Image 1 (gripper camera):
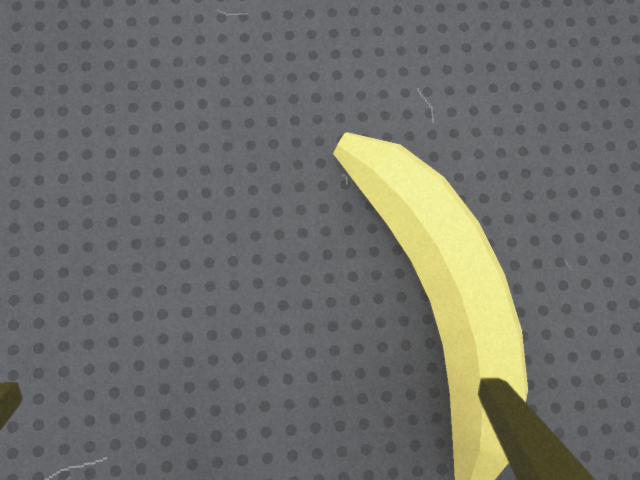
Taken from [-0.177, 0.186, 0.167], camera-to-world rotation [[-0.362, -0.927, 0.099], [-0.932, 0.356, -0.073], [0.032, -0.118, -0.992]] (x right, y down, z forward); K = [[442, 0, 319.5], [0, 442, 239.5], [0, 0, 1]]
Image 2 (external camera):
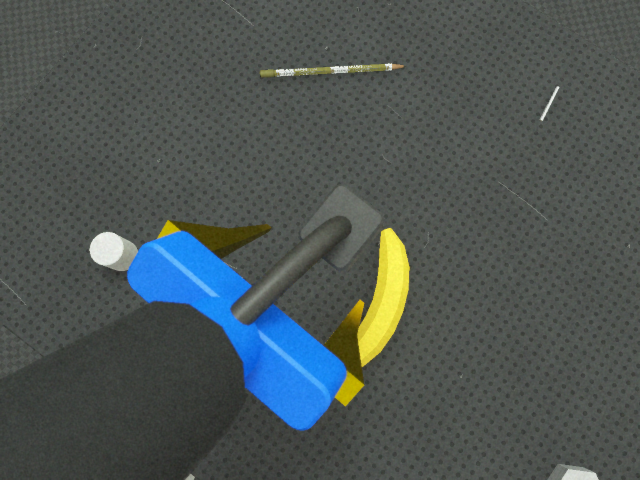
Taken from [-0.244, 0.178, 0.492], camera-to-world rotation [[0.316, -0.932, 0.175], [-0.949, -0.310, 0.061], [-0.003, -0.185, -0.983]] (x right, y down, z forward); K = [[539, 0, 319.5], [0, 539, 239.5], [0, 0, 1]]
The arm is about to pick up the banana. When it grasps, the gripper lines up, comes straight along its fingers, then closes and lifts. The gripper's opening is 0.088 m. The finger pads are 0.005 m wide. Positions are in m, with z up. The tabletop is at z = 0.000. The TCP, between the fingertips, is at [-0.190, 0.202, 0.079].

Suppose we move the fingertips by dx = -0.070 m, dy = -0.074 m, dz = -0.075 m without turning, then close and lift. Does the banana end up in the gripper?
Yes
